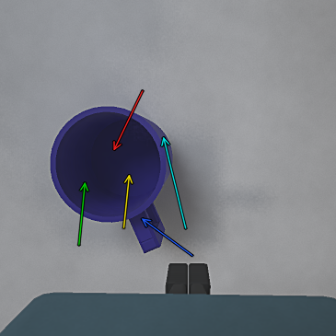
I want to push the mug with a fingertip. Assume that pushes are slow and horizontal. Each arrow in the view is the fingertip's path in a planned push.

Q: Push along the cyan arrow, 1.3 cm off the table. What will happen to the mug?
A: It slides, and turns counterclockwise by about 40° (seen from above).
